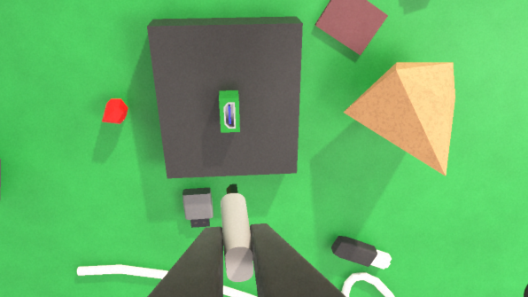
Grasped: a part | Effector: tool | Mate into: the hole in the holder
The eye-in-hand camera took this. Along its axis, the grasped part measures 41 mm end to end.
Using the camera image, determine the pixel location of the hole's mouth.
[229, 115]

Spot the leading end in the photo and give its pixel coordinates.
[232, 197]

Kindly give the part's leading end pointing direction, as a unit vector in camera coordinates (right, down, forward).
[-0.12, -0.55, 0.83]

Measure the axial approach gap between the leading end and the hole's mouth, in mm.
81 mm

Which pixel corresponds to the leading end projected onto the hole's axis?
[231, 185]

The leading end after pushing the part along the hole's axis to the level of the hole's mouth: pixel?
[230, 125]

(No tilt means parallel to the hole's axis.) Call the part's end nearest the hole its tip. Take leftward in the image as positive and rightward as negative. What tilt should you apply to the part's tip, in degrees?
-3°

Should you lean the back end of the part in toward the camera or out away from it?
toward

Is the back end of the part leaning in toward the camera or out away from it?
away

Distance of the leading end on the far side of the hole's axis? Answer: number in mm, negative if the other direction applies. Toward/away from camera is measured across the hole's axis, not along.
6

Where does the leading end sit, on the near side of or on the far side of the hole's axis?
far side
